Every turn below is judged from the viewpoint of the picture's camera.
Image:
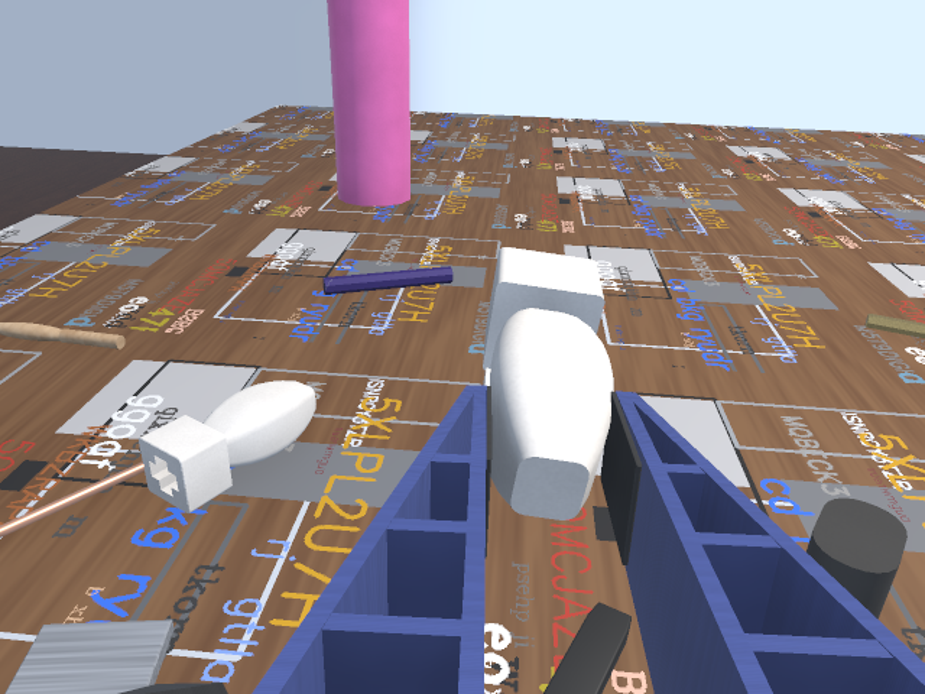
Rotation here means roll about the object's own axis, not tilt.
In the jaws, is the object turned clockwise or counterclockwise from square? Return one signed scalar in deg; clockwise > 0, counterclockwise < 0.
6
